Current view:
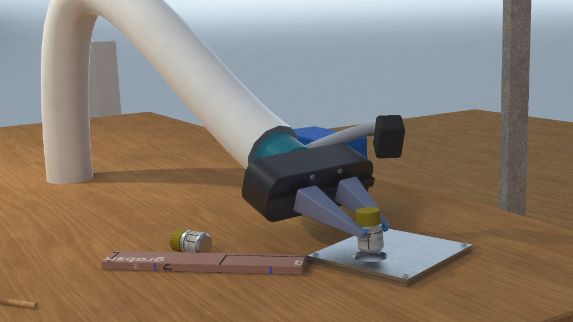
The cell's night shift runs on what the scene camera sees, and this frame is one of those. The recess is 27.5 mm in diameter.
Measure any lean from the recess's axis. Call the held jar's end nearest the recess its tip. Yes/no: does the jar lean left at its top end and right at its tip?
yes

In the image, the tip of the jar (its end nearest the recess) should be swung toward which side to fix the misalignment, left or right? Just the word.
left

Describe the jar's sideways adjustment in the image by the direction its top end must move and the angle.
Right, 4.1°
